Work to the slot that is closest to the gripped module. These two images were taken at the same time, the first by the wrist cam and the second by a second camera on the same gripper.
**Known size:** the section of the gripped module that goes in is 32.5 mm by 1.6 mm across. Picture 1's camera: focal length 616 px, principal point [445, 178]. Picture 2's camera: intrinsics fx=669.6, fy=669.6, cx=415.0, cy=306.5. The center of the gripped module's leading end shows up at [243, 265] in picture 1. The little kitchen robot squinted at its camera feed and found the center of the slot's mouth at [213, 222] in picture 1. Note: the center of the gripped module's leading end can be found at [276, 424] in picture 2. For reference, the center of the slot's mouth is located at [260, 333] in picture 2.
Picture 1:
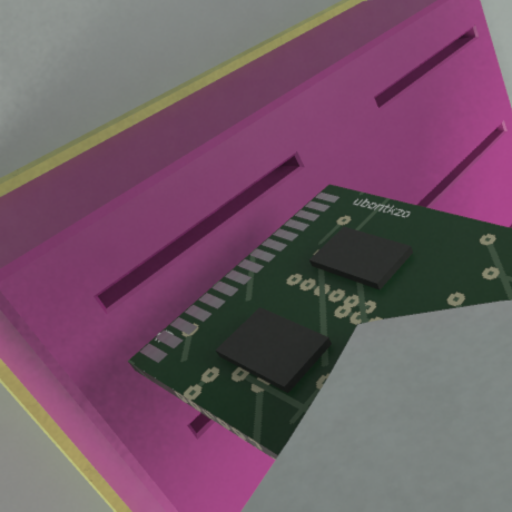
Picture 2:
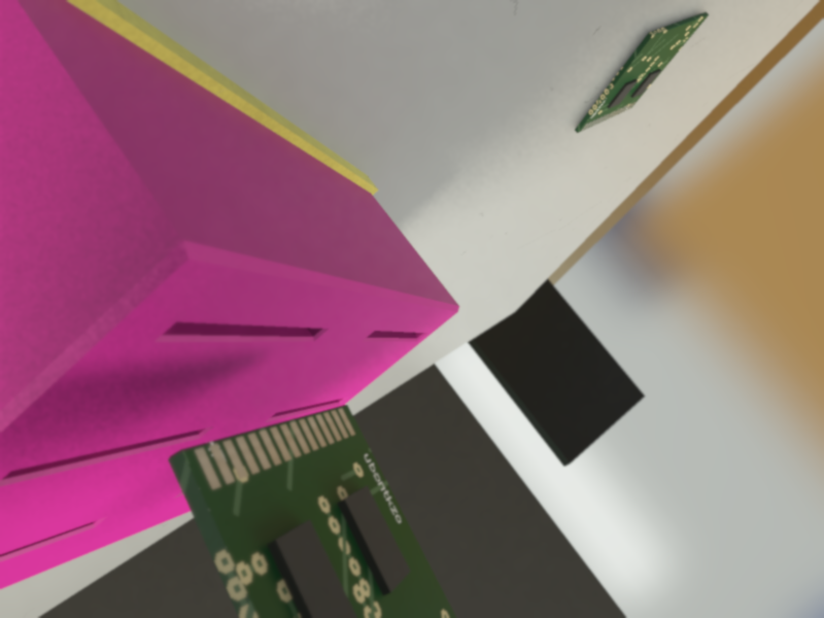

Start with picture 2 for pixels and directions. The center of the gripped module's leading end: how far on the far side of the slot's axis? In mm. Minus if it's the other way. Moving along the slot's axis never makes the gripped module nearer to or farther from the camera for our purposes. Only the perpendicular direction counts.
-2.3

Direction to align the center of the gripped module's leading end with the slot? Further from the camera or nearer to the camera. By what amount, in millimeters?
further, 2.3 mm

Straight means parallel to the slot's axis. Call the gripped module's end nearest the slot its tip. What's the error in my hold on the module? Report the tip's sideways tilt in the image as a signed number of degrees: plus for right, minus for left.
8°

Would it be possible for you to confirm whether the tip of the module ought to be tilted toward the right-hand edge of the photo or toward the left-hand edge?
It ought to be tilted toward the left-hand edge.

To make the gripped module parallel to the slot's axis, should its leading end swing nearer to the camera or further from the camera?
further

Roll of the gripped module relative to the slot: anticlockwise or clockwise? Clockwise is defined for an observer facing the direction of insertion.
anticlockwise

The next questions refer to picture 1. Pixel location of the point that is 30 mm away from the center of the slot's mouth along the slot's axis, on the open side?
[368, 246]

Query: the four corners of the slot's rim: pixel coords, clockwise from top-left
[98, 296], [296, 155], [301, 166], [108, 309]

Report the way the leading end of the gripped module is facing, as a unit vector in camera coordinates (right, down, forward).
[-0.81, -0.17, 0.56]

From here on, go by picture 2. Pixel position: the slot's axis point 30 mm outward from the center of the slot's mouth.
[420, 563]

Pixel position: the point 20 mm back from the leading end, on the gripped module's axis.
[364, 605]

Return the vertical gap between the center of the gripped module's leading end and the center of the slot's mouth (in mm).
10.0 mm

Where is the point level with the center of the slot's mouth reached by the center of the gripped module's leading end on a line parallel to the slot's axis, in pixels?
[225, 348]

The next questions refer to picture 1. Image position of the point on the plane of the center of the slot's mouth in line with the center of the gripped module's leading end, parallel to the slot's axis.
[200, 255]
